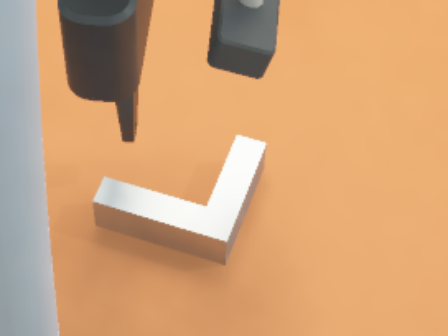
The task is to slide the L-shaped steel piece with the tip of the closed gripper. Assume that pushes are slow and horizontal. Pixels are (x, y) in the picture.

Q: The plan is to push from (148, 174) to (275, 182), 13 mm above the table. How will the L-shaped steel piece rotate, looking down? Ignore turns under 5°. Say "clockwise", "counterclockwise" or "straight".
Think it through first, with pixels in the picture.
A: In the picture, it goes mostly right.
The center of mass is at (194, 207).
The push's line passes above the center of mass.
Pushing right, above the center of mass, turns it clockwise.
Answer: clockwise
